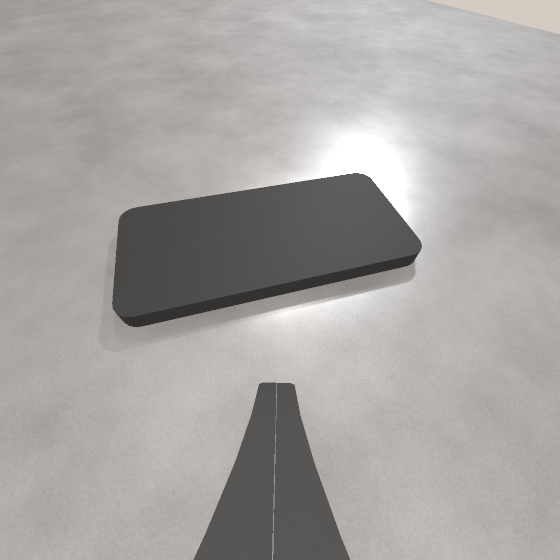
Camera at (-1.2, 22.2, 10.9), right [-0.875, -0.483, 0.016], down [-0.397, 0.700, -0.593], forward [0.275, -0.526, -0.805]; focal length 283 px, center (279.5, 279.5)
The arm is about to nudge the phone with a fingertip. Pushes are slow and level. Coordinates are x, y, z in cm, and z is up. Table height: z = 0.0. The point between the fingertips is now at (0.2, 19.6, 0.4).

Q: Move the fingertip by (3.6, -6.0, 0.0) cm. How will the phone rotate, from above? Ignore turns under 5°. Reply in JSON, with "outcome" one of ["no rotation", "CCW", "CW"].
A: {"outcome": "no rotation"}

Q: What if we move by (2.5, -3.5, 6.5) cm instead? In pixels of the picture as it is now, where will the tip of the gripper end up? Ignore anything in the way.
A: (261, 147)

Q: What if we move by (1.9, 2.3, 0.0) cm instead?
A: (192, 421)
